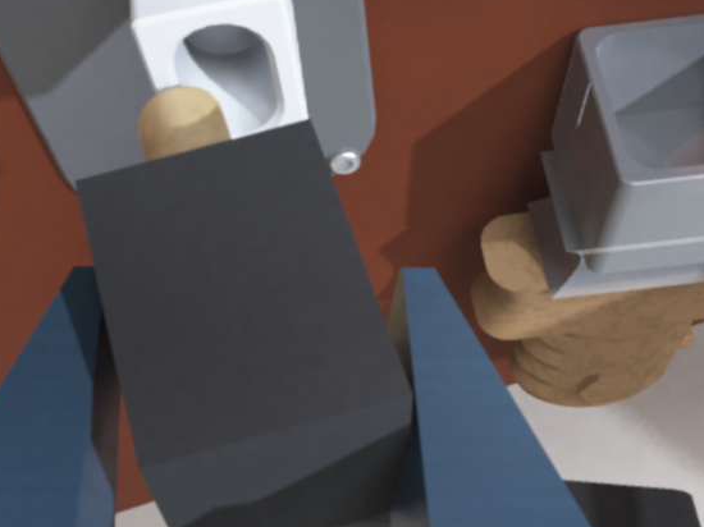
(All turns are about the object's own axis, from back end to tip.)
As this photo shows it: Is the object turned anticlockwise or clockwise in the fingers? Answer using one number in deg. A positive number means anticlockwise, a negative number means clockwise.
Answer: +6
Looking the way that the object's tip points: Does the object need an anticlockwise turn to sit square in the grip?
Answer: No
